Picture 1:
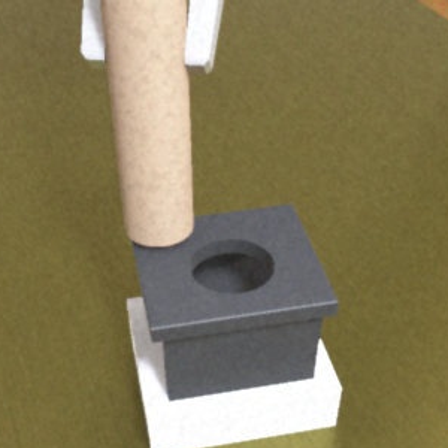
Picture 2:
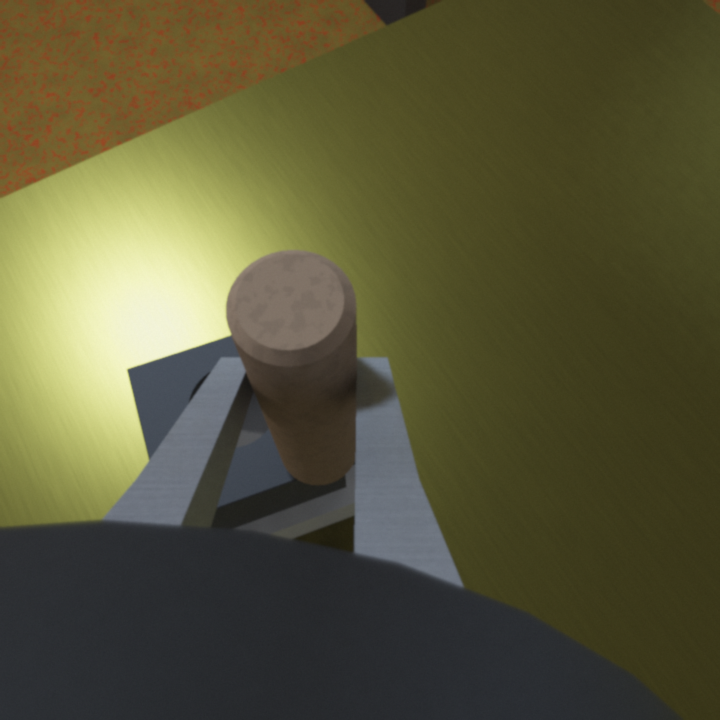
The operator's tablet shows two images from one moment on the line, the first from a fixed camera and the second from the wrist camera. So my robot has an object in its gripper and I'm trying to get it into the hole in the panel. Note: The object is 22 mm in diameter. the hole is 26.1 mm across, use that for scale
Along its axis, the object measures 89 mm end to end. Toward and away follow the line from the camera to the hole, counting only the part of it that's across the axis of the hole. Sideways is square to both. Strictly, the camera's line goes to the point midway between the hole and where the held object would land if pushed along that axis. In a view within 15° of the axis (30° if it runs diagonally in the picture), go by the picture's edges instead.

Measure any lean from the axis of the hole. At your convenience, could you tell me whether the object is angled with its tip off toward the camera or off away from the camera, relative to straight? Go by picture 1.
Toward
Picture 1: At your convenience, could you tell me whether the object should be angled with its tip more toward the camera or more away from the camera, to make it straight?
Away
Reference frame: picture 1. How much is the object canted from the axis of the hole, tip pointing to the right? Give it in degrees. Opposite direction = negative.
0
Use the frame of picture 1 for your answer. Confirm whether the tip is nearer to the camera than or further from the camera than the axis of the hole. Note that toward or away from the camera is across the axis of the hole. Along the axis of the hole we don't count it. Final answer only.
further
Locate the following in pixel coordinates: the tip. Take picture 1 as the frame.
[159, 231]
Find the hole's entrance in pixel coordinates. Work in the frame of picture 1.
[232, 265]
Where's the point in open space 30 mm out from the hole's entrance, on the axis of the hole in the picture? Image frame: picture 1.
[233, 181]
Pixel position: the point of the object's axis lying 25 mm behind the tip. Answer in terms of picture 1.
[154, 161]
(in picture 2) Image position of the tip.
[319, 448]
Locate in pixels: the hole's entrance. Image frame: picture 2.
[233, 404]
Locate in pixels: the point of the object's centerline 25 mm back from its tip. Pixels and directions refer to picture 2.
[313, 420]
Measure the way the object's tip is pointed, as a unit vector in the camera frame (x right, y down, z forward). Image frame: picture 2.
[0.00, 0.40, 0.92]
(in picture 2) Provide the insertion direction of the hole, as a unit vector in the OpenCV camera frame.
[0.00, 0.43, 0.90]
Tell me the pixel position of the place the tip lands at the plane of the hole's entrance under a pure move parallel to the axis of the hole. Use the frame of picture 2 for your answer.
[319, 448]
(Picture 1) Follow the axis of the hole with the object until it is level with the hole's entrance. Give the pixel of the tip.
[159, 232]
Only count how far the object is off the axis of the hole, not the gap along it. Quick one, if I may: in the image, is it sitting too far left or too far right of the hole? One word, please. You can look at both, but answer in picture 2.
right
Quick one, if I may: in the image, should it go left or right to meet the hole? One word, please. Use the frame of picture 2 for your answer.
left
